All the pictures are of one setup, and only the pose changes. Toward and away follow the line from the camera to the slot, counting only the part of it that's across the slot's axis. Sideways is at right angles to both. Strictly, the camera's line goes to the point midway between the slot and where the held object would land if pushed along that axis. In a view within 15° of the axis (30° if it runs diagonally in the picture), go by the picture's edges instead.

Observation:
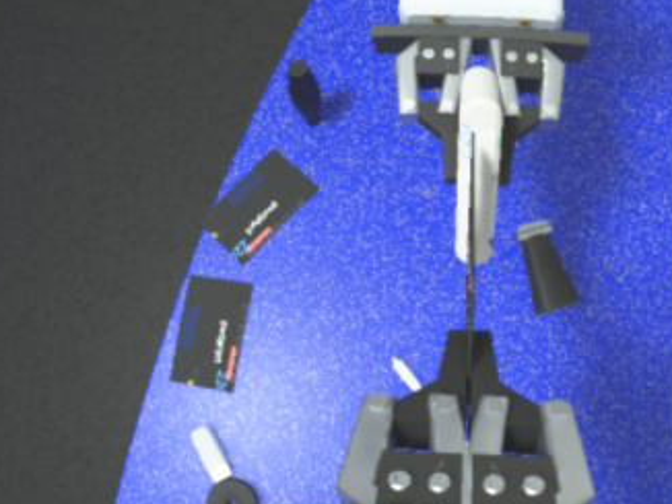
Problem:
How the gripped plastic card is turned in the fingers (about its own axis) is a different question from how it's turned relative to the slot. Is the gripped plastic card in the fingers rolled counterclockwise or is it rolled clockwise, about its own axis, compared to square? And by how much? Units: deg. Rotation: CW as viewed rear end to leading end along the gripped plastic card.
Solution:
0°
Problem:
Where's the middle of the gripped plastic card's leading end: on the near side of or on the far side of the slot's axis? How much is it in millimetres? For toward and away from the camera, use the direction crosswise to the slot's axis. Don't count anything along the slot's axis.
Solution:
0.0 mm
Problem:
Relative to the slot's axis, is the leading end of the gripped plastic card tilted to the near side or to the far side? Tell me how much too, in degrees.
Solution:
0°
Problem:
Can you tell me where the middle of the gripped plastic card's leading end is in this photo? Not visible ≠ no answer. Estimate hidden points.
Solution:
(470, 208)
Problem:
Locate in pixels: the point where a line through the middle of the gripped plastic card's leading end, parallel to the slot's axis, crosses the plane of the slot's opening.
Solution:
(470, 198)
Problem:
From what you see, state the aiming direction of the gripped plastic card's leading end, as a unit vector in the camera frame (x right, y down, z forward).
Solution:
[0.05, -0.70, 0.71]
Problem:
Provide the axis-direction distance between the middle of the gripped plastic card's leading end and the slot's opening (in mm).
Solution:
6.8 mm

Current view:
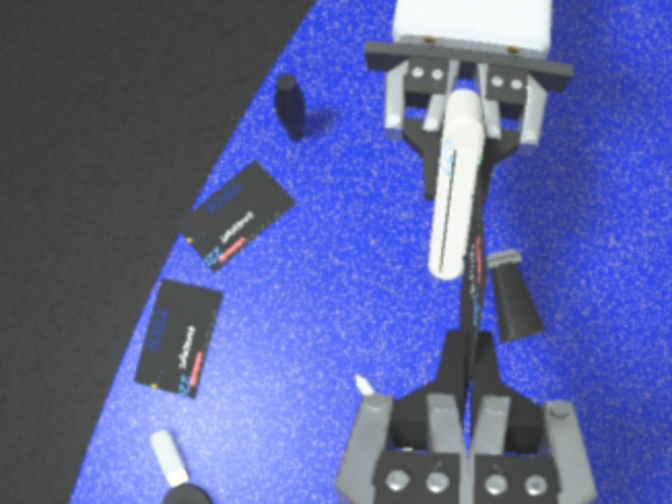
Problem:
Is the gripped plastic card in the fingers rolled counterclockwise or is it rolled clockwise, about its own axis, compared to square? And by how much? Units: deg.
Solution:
Clockwise, 5°
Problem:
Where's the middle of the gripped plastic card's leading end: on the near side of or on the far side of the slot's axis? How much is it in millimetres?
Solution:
Far side, 2.5 mm
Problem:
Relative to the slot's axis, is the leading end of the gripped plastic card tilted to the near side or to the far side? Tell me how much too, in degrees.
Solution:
Far side, 5°
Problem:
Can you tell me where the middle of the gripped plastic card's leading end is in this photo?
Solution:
(469, 233)
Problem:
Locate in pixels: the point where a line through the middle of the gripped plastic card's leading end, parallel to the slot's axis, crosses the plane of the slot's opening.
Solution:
(469, 221)
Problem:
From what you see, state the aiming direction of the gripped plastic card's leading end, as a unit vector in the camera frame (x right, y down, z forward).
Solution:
[0.05, -0.58, 0.81]
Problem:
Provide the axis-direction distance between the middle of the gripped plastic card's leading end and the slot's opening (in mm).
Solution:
9.9 mm

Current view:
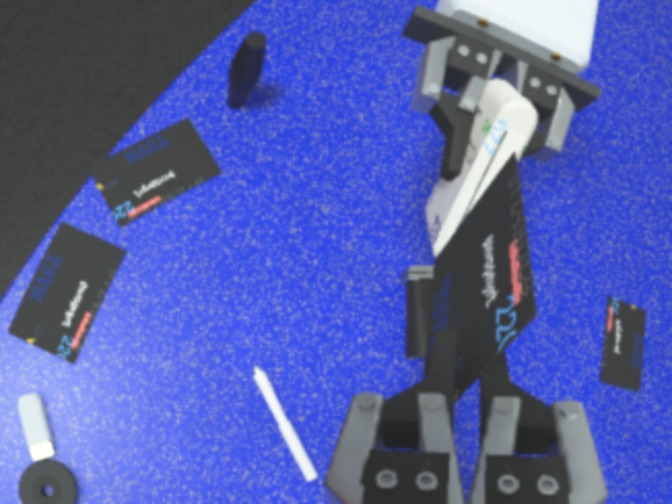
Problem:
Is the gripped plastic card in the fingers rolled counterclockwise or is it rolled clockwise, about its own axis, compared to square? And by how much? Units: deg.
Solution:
Clockwise, 30°
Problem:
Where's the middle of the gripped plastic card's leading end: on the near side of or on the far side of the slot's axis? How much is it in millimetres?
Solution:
Far side, 2.2 mm
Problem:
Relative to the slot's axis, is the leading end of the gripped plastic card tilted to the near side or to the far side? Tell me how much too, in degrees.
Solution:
Near side, 3°
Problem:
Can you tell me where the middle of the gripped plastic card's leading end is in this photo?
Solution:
(472, 208)
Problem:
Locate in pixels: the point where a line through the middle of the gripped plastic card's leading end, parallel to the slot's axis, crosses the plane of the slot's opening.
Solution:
(470, 202)
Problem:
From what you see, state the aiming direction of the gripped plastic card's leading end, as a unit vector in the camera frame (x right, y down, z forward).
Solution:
[0.05, -0.70, 0.71]
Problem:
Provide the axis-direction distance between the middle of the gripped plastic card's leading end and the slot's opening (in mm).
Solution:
5.2 mm

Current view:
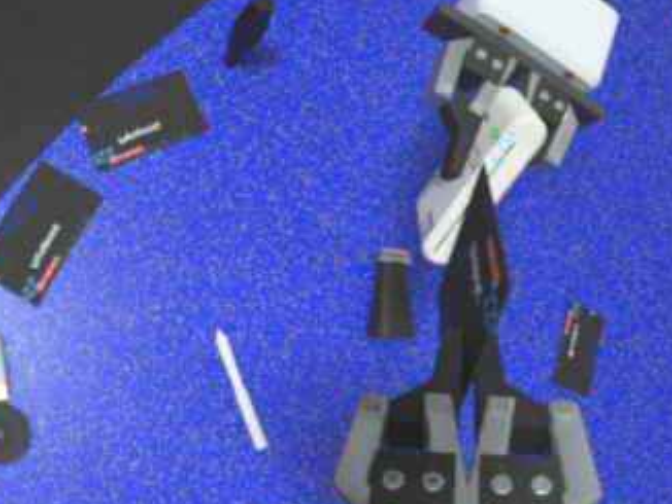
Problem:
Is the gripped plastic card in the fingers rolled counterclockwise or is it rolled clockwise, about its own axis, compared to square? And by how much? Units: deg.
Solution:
Clockwise, 16°
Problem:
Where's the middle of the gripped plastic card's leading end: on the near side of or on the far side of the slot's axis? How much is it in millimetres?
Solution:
Far side, 6.2 mm
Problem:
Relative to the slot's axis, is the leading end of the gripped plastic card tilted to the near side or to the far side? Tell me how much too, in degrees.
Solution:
Far side, 5°
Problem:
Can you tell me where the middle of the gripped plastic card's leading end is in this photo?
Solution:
(460, 228)
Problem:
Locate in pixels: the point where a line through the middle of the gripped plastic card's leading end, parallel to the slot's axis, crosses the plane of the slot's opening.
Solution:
(458, 219)
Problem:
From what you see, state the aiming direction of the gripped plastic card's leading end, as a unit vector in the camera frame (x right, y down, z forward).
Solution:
[0.00, -0.61, 0.79]
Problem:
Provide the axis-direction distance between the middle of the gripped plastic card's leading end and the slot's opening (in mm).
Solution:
6.9 mm

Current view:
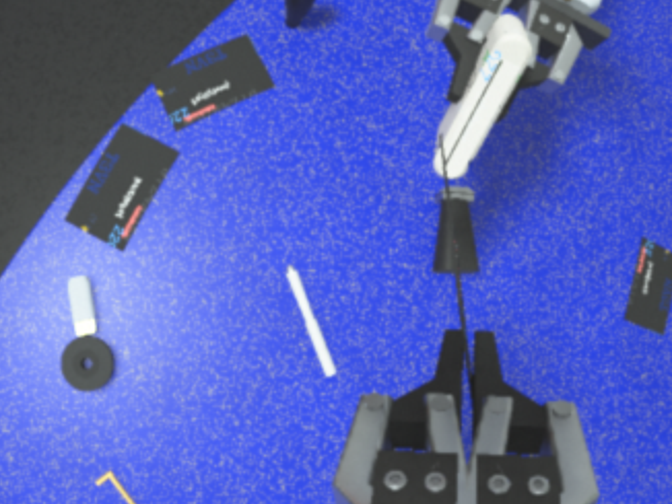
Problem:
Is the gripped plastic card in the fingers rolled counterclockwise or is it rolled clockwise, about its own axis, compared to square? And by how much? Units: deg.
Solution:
Counterclockwise, 7°
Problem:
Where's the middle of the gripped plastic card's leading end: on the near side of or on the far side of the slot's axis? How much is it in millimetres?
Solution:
Far side, 16.6 mm
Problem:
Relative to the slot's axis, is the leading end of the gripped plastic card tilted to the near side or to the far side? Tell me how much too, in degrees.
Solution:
Near side, 2°
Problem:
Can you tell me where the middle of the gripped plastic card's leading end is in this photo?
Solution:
(449, 201)
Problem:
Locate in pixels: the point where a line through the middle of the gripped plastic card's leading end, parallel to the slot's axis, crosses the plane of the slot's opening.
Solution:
(452, 152)
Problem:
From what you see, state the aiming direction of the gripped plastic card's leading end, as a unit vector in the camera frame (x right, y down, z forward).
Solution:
[-0.04, -0.73, 0.69]
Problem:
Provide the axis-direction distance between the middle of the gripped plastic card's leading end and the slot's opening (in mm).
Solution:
41.8 mm

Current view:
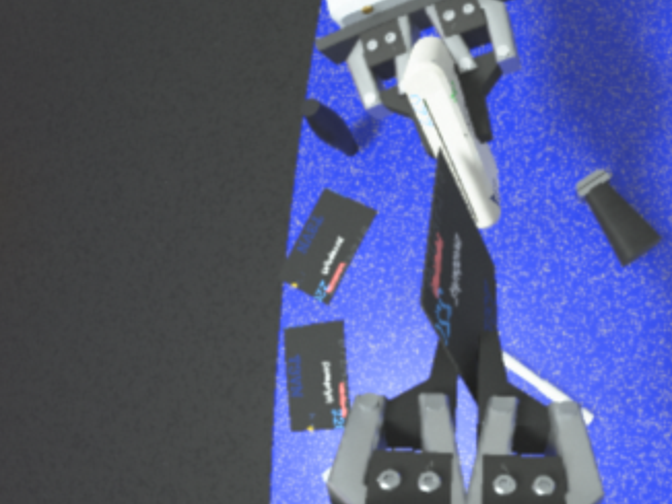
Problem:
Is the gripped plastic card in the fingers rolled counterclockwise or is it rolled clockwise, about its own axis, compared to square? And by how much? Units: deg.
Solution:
Counterclockwise, 24°
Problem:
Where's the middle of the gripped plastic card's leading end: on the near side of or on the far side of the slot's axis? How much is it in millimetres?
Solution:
Far side, 14.0 mm
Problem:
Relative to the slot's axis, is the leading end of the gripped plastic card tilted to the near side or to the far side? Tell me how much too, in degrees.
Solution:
Far side, 1°
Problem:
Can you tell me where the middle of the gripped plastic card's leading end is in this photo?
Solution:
(468, 209)
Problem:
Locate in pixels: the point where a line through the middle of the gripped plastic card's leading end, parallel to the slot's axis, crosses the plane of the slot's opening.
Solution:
(469, 198)
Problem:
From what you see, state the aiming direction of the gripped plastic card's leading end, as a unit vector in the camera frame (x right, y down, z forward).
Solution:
[0.06, -0.69, 0.72]
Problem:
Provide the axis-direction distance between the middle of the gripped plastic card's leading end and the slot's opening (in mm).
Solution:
8.8 mm

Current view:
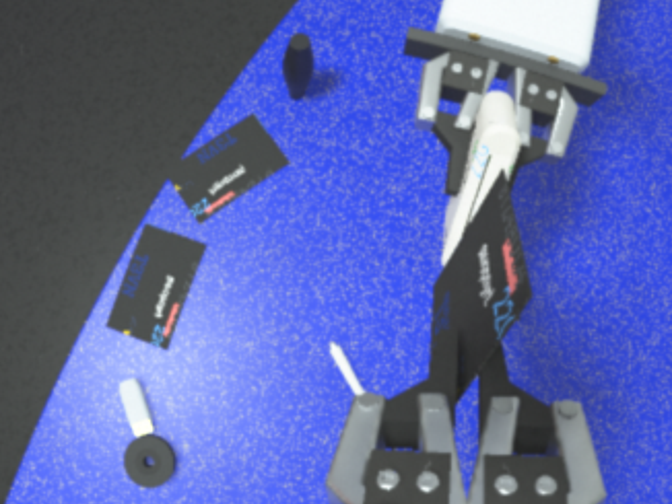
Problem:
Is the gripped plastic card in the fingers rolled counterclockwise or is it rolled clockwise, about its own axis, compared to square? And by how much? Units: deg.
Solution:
Clockwise, 26°
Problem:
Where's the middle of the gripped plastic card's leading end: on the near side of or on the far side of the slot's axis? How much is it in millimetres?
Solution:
Near side, 2.3 mm
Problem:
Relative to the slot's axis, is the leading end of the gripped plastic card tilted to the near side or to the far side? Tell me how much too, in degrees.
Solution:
Far side, 7°
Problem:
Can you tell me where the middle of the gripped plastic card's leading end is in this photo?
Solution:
(467, 228)
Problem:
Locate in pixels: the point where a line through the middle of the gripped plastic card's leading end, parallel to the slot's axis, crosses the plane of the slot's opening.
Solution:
(467, 209)
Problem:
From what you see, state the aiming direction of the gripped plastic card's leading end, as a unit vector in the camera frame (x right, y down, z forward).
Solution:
[0.03, -0.61, 0.79]
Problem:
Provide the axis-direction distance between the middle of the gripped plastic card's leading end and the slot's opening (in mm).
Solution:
14.0 mm

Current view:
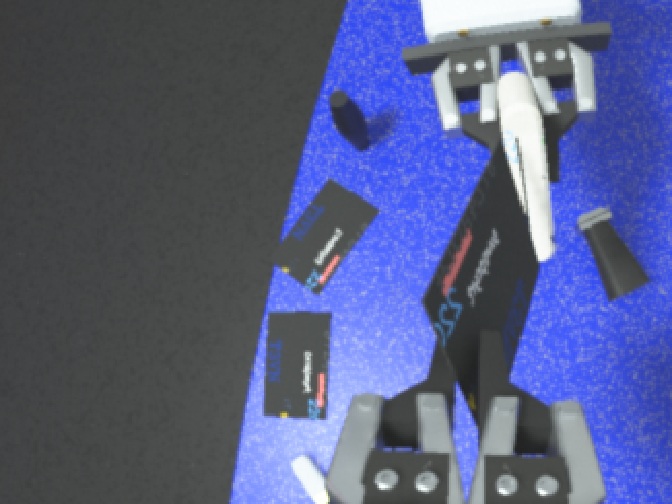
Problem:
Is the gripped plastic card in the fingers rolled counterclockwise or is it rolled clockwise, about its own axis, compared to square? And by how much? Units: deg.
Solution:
Counterclockwise, 20°
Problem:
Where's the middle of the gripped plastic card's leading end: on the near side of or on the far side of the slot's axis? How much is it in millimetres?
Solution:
Near side, 7.2 mm
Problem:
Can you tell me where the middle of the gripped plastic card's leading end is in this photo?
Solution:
(521, 205)
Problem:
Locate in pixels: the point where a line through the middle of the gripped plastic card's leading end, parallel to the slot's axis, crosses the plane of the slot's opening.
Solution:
(518, 184)
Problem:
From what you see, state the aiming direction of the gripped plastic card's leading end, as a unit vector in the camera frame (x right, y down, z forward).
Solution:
[0.29, -0.70, 0.65]
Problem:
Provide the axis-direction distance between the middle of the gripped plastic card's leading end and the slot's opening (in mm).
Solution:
15.8 mm
